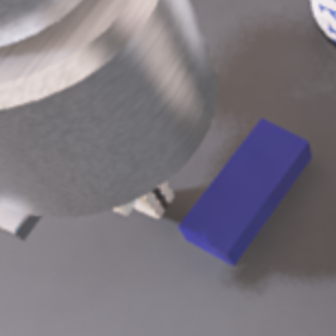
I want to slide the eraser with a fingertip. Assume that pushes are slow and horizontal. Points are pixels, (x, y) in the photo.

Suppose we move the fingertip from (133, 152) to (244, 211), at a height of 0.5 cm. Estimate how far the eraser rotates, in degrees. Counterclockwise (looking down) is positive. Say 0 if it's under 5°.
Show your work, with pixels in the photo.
In the photo, it goes mostly right.
The center of mass is at (248, 190).
The push's line passes below the center of mass.
Pushing right, below the center of mass, turns it counterclockwise.
Answer: 30
